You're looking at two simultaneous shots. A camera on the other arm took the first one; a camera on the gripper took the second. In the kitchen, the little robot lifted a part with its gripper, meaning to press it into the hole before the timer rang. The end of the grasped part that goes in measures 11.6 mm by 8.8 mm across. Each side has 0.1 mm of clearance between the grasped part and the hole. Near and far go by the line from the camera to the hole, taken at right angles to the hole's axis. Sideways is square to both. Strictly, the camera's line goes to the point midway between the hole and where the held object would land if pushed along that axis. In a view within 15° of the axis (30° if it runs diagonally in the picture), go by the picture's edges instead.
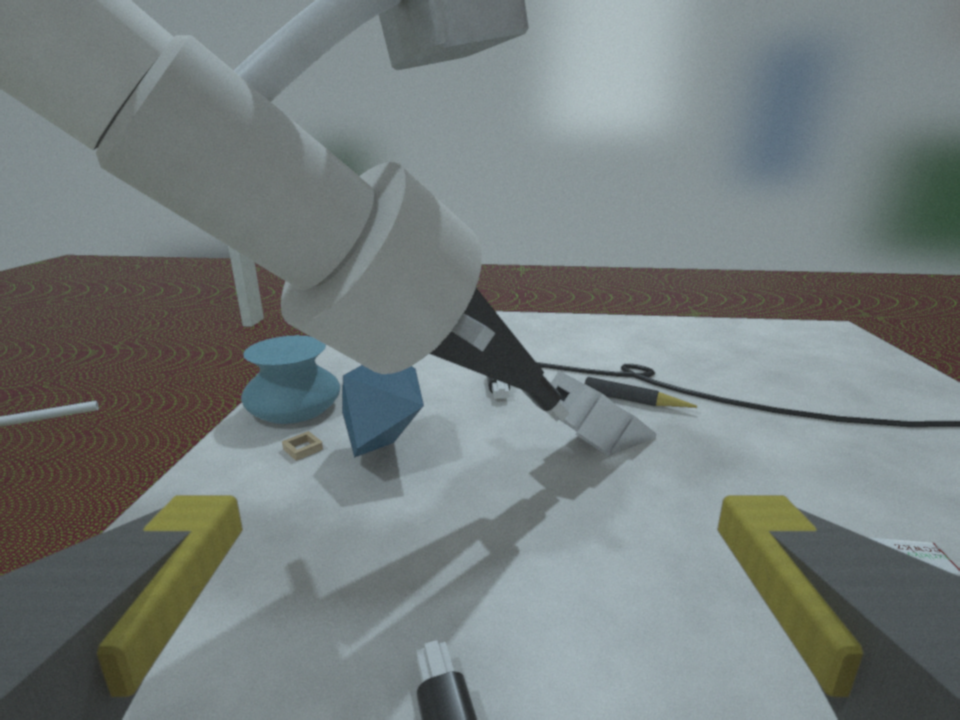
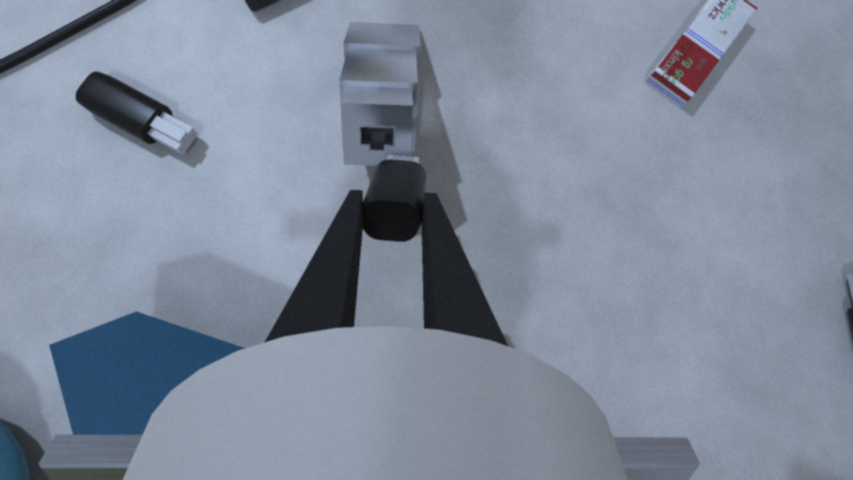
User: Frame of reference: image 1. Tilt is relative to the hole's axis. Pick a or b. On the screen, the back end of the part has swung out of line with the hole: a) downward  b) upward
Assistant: b
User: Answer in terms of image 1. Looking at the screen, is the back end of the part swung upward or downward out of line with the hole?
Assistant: upward
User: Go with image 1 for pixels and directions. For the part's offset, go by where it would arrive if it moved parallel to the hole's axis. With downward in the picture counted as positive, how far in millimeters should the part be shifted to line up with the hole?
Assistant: -10.2 mm
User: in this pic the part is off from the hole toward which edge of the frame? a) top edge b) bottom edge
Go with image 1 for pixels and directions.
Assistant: b
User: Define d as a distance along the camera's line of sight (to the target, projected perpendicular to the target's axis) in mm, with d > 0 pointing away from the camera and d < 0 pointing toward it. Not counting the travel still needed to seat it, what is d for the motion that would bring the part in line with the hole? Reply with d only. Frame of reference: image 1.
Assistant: 10.3
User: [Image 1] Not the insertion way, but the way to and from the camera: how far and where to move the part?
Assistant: 10.3 mm farther from the camera
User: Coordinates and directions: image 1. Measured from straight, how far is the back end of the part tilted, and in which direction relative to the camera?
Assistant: 5°, away from the camera
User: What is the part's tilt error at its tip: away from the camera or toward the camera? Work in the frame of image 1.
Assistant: The tip is off by 5° toward the camera.
